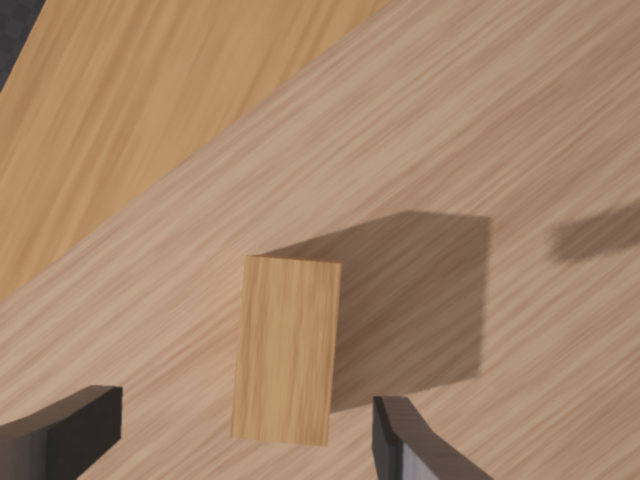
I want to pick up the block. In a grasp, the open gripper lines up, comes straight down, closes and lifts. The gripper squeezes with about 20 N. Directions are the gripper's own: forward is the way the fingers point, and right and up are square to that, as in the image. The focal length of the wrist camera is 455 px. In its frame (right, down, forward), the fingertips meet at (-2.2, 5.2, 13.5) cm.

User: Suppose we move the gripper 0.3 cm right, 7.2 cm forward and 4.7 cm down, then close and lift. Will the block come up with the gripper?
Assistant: No

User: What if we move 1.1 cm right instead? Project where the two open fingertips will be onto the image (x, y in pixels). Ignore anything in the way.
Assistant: (159, 413) and (410, 423)

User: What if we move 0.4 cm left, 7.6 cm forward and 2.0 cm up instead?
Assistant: (189, 309) and (348, 314)

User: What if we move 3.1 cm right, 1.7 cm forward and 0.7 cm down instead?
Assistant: (238, 418) and (462, 426)
